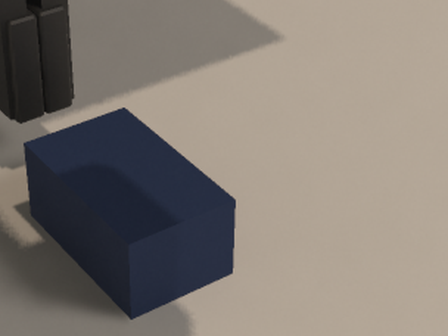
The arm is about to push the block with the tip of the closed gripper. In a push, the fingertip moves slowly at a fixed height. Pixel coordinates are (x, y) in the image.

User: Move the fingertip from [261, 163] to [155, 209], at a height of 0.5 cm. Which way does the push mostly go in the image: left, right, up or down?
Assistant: left

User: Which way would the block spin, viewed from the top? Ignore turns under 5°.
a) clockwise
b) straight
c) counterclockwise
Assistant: b
